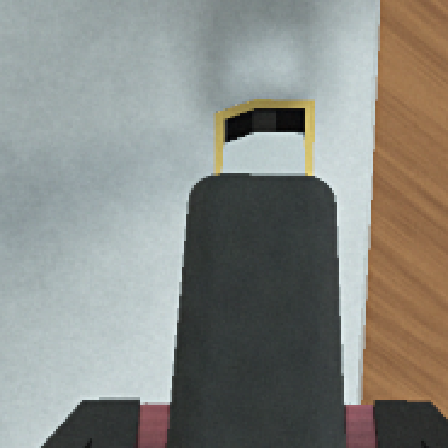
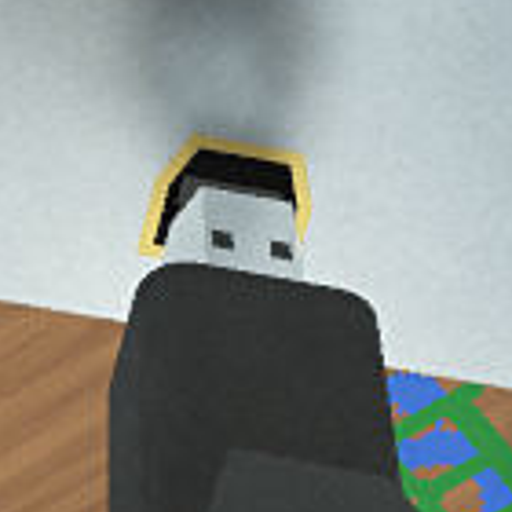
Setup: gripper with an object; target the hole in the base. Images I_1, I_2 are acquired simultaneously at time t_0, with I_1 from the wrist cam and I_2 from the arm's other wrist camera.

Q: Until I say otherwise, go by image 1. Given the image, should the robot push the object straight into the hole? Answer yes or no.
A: Yes. It's lined up and straight, so slide it straight in.
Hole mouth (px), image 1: [264, 146]
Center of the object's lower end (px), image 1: [263, 169]
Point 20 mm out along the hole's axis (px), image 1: [261, 264]
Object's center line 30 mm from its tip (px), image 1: [259, 366]
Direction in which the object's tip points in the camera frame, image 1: [0.01, -0.57, 0.82]
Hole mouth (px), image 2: [230, 206]
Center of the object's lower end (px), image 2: [232, 242]
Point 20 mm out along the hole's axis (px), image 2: [246, 399]
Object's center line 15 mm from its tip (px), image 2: [243, 389]
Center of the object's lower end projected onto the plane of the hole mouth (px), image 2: [229, 206]
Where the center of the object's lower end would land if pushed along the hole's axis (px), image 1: [264, 146]
